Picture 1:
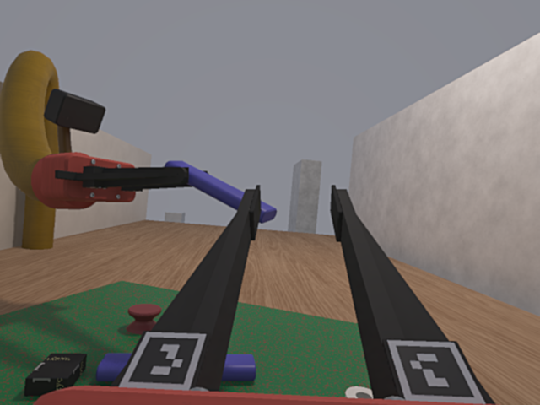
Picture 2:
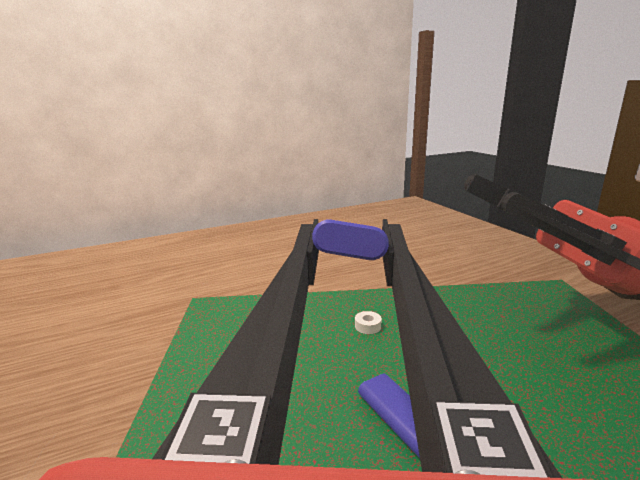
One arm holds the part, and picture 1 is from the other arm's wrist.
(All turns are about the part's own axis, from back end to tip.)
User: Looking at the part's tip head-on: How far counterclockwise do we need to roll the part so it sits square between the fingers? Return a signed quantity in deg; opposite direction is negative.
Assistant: -9
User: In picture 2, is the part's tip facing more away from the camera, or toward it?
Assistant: away
